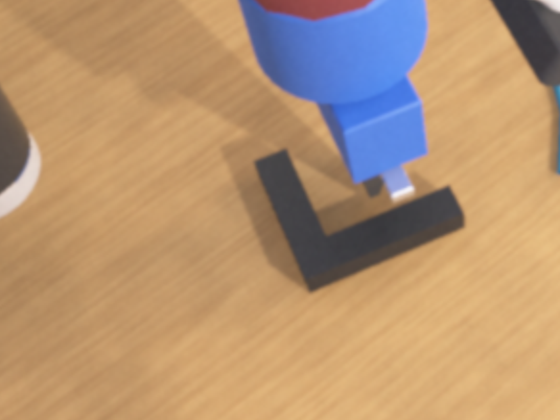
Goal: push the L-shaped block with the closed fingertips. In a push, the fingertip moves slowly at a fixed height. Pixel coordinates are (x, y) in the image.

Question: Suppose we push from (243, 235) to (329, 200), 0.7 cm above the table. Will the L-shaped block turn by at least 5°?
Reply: Yes
